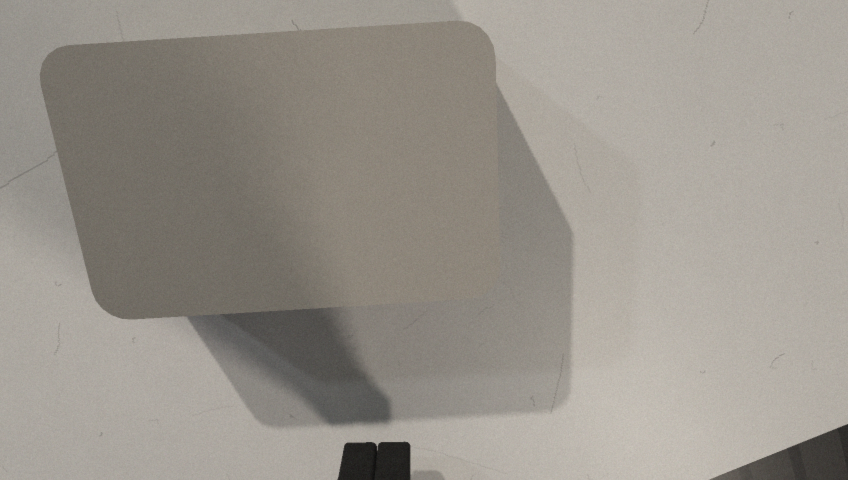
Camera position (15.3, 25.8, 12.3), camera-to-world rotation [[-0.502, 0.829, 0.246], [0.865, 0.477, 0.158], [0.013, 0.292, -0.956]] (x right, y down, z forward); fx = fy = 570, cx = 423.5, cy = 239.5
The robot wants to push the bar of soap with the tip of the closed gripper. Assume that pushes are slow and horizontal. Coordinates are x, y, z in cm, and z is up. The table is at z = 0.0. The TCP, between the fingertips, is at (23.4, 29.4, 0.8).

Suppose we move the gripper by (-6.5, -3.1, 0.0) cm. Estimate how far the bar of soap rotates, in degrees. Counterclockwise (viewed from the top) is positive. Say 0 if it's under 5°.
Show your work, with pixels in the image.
The push goes from (377, 455) to (397, 156).
In the image, it goes mostly up.
The center of mass is at (295, 169).
The push's line passes right of the center of mass.
Pushing up, right of the center of mass, turns it counterclockwise.
Answer: 27
